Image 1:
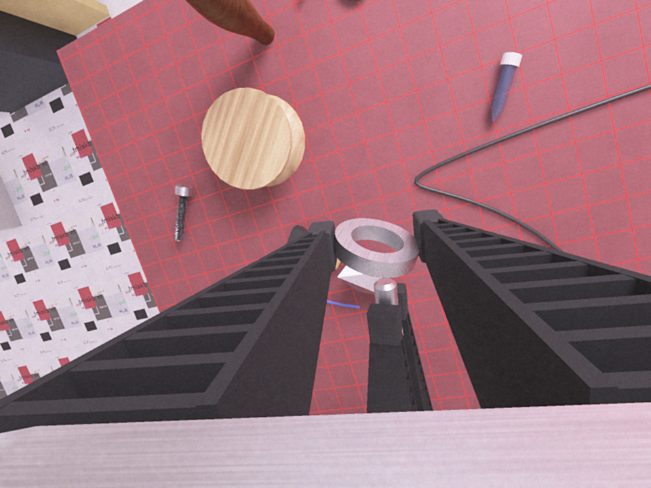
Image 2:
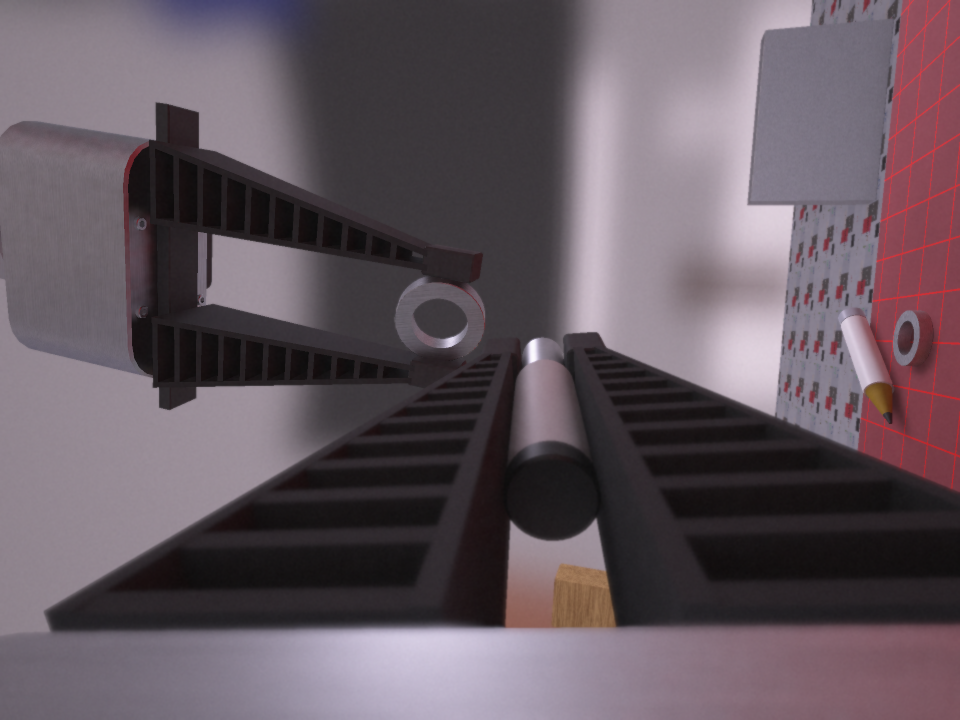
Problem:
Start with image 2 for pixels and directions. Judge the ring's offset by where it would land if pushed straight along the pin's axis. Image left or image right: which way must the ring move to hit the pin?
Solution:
Image right

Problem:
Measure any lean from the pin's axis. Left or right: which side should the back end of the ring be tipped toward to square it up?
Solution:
Right

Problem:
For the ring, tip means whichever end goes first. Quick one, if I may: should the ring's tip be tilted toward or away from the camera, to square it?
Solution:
Toward
